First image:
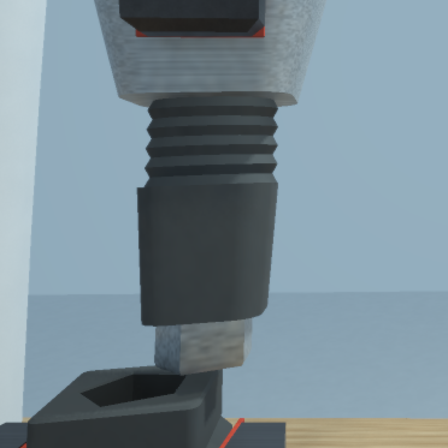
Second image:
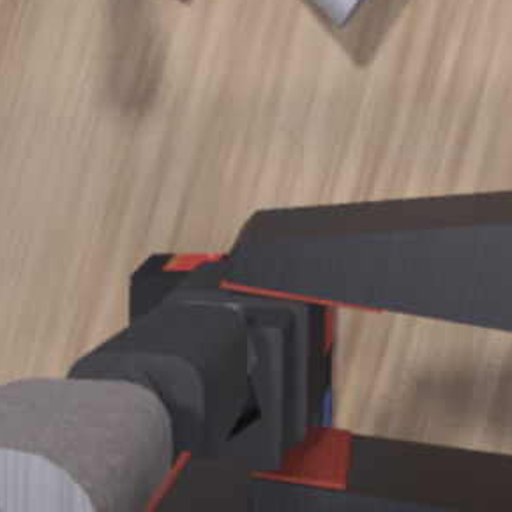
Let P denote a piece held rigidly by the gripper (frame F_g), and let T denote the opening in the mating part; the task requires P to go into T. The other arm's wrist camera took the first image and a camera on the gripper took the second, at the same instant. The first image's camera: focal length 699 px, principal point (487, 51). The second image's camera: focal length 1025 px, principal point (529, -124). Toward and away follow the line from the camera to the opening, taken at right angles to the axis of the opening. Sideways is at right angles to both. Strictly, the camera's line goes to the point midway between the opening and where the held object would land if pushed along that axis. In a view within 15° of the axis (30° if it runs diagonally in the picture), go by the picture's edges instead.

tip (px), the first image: (206, 362)
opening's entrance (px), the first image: (135, 386)
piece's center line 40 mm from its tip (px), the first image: (215, 68)
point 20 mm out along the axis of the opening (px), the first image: (141, 231)
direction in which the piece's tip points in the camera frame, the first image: [0.04, 0.98, -0.18]
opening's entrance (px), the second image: (212, 400)
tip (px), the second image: (213, 341)
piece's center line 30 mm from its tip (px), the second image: (103, 465)
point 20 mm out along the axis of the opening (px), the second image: (158, 483)
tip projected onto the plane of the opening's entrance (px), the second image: (219, 334)
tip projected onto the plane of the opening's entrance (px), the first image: (205, 382)
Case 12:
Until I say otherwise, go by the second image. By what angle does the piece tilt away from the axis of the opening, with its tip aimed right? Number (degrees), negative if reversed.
4
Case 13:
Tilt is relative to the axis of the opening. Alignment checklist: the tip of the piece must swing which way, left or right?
left
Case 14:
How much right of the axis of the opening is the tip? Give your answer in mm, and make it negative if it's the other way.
0.7
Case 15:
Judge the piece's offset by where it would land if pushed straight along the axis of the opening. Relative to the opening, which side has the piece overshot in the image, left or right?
Right
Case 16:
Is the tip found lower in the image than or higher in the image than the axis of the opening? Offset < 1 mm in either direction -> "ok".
higher
